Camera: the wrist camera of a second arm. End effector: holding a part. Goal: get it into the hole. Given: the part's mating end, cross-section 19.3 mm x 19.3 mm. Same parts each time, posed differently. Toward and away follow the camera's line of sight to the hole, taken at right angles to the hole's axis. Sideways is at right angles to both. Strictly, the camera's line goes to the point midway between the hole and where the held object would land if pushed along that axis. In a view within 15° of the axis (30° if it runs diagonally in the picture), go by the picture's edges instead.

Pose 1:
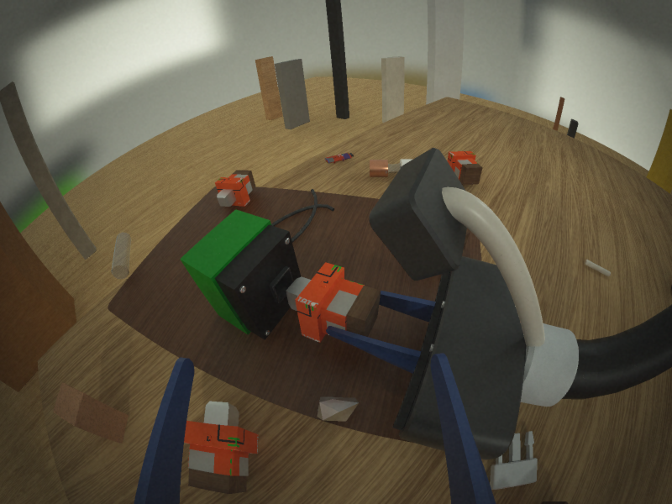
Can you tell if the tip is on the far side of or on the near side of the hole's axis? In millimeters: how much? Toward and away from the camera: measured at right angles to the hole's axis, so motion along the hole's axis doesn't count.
near side, 1.2 mm

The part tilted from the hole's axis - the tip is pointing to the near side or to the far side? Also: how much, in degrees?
near side, 0.9°

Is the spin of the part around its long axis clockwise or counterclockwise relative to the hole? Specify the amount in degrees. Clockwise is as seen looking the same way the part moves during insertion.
clockwise, 9.0°

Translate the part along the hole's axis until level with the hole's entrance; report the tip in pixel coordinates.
x=283, y=287

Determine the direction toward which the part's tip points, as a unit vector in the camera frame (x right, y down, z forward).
[-0.90, -0.24, 0.37]

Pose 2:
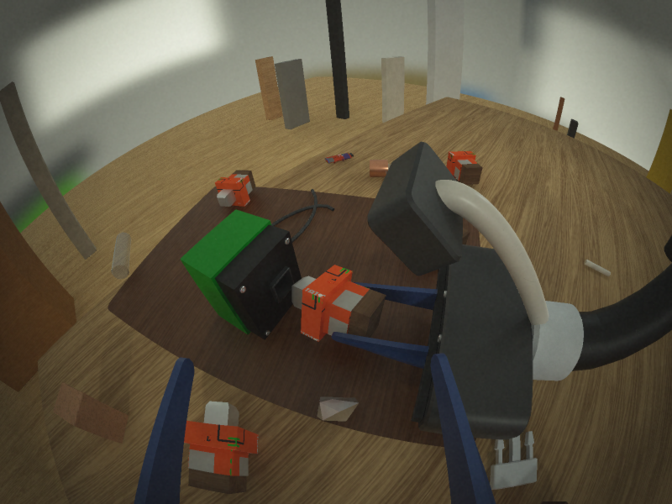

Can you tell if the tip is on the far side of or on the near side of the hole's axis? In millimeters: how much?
far side, 1.0 mm

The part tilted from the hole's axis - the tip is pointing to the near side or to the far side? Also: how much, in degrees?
far side, 0.1°

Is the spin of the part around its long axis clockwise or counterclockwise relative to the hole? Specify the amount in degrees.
clockwise, 21.3°

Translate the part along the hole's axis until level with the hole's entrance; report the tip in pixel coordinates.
x=286, y=284

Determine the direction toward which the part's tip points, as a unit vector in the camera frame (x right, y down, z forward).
[-0.87, -0.29, 0.40]

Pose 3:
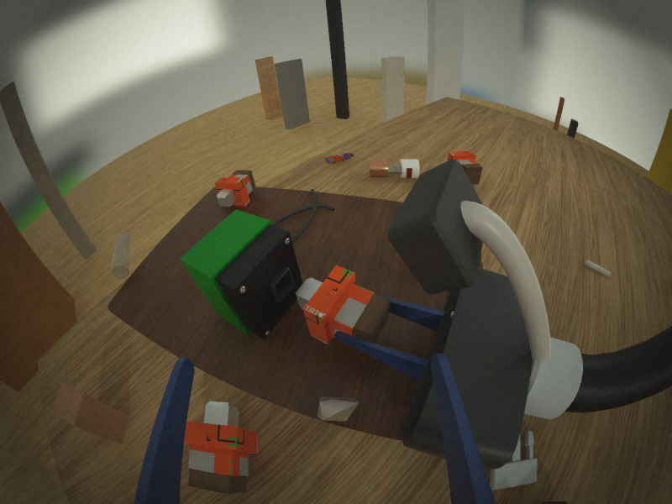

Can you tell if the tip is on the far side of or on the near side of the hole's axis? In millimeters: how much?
far side, 0.7 mm

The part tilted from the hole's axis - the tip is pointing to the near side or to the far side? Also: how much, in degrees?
near side, 0.9°

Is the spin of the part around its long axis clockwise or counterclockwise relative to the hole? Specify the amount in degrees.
0.0°

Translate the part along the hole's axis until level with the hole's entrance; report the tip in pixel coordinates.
x=285, y=284

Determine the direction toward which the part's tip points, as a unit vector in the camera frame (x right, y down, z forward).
[-0.86, -0.33, 0.39]

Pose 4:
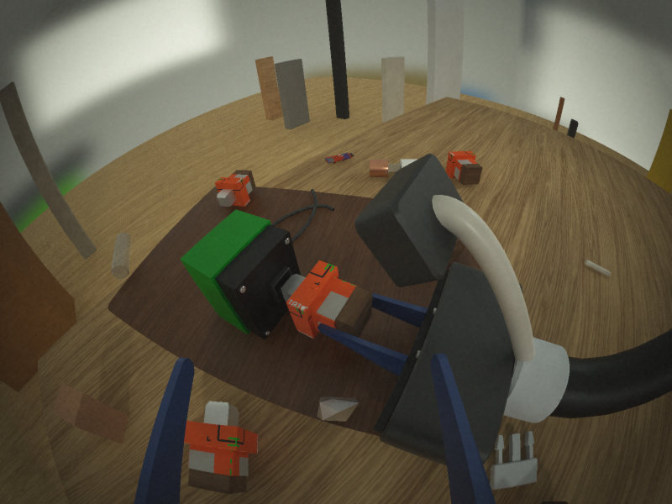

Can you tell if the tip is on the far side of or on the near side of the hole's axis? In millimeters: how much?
0.0 mm

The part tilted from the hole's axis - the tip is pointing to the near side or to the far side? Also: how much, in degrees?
0.0°

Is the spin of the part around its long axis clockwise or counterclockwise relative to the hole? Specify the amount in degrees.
0.0°

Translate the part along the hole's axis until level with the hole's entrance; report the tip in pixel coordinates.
x=284, y=285

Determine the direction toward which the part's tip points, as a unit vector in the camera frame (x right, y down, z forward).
[-0.87, -0.29, 0.40]

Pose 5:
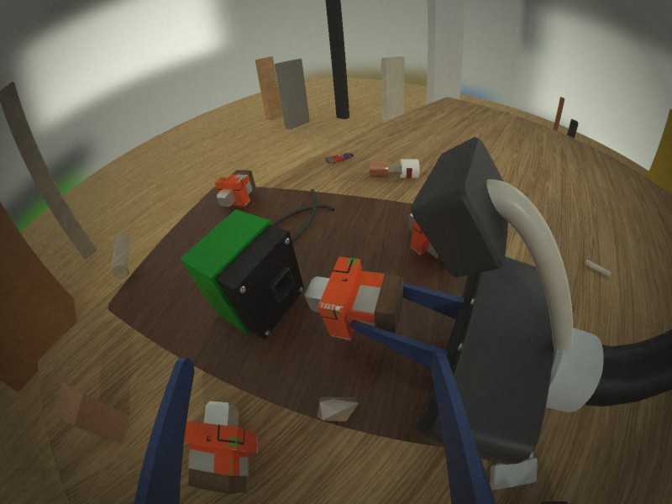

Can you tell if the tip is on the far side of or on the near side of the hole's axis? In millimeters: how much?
near side, 5.8 mm

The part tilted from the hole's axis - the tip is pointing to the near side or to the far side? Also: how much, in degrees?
0.0°

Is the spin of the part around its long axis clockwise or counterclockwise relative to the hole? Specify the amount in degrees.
counterclockwise, 2.2°

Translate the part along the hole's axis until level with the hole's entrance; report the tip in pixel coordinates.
x=282, y=280

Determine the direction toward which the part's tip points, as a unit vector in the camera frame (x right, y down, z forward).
[-0.93, -0.10, 0.35]

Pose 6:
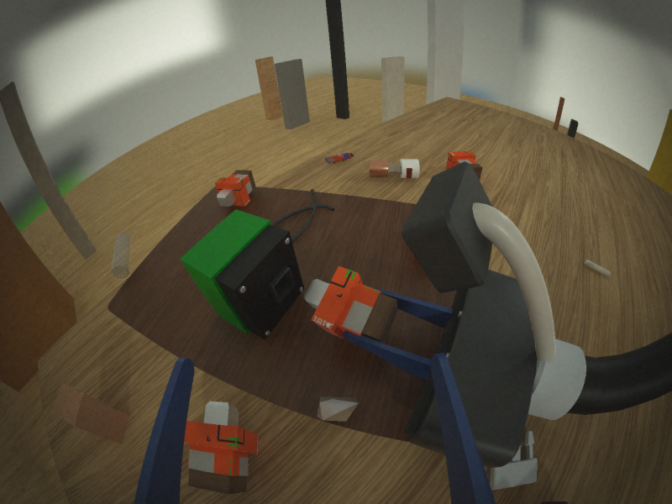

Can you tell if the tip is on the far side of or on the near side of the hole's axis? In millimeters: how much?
far side, 5.5 mm

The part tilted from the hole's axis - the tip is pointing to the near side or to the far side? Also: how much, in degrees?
0.0°

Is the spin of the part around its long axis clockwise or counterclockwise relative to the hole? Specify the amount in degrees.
counterclockwise, 18.8°

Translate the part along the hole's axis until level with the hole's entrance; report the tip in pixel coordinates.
x=289, y=282

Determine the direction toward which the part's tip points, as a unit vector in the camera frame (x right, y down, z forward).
[-0.87, -0.29, 0.40]

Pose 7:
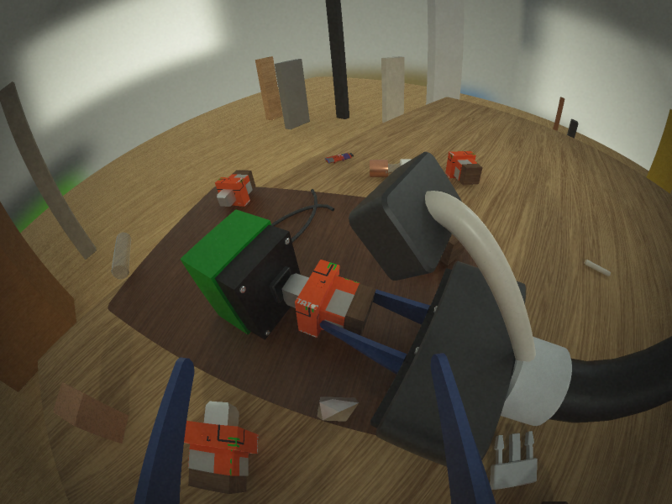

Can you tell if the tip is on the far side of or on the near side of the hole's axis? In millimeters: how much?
near side, 2.3 mm

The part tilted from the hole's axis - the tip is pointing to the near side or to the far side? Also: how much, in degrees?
near side, 9.1°

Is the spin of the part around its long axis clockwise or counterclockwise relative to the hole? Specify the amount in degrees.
clockwise, 3.5°

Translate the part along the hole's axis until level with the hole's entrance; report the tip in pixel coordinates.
x=283, y=285

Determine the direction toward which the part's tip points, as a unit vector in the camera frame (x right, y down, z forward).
[-0.93, -0.28, 0.24]

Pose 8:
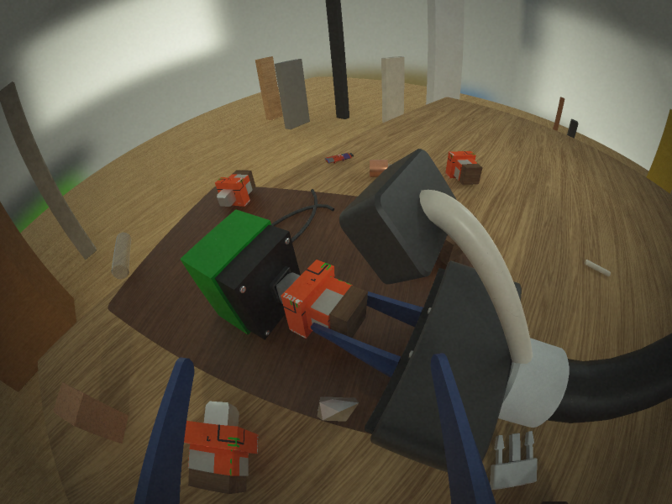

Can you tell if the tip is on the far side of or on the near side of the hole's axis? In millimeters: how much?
near side, 1.8 mm

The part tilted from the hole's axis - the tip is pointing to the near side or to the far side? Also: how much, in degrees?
far side, 1.3°

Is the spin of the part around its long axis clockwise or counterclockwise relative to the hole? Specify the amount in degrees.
clockwise, 7.2°

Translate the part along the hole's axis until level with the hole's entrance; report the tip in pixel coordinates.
x=283, y=286

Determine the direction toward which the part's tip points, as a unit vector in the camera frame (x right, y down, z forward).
[-0.86, -0.29, 0.42]
